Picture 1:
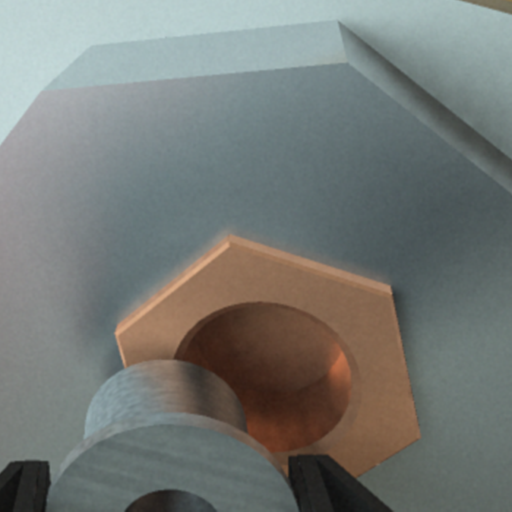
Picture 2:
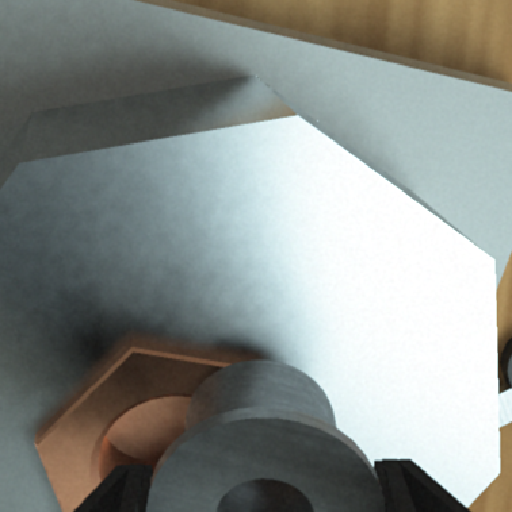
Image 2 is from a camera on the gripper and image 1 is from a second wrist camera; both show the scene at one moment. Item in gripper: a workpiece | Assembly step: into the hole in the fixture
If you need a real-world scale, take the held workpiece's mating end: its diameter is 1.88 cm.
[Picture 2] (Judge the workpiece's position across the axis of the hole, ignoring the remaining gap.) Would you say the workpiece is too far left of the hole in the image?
No

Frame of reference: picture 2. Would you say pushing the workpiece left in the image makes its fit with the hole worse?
No

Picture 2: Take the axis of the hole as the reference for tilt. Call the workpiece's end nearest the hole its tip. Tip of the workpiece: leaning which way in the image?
Right

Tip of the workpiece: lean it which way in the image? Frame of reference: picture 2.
Left

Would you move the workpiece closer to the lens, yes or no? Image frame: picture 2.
No
